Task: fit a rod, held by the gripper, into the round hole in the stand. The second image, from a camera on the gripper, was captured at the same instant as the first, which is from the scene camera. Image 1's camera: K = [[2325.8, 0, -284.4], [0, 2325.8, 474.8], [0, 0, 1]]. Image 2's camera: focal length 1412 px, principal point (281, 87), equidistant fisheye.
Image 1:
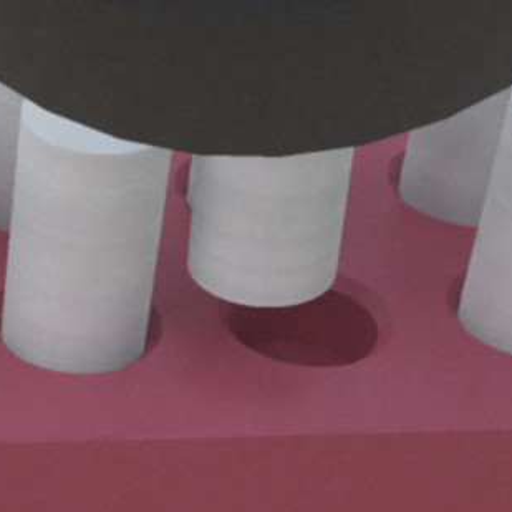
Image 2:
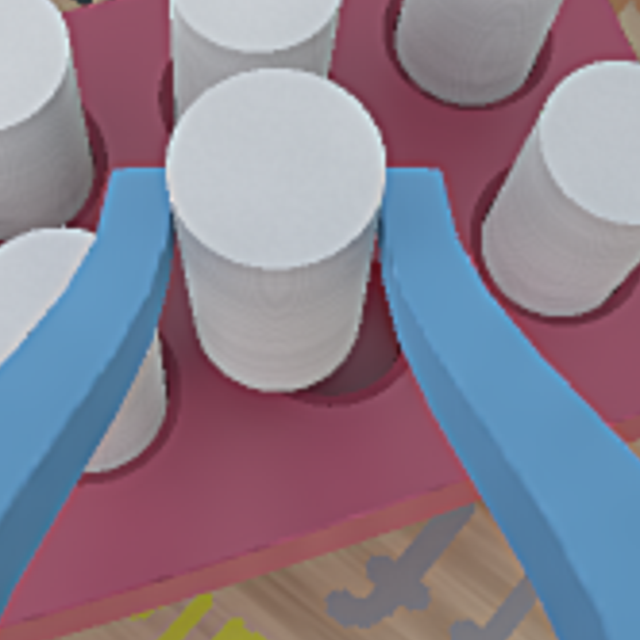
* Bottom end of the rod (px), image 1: (261, 265)
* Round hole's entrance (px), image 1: (305, 314)
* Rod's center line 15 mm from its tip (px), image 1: (271, 180)
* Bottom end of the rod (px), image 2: (277, 312)
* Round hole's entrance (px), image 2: (329, 314)
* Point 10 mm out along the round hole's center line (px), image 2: (335, 294)
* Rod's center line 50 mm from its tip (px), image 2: (276, 166)
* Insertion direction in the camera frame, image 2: [-0.05, 0.43, 0.90]
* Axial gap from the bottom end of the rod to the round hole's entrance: 9.1 mm
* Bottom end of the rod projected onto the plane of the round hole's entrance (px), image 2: (274, 330)
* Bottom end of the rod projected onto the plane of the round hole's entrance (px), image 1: (252, 314)
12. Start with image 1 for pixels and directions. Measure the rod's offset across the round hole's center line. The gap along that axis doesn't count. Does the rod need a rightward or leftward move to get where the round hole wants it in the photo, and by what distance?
Rightward, 7.8 mm
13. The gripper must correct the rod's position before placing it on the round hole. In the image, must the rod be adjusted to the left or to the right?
To the right
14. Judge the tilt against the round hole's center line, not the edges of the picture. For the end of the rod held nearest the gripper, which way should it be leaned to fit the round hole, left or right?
right
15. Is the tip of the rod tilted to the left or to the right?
The tip is tilted to the right.
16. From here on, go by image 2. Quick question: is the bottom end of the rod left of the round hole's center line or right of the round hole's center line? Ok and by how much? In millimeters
Left, 7.0 mm
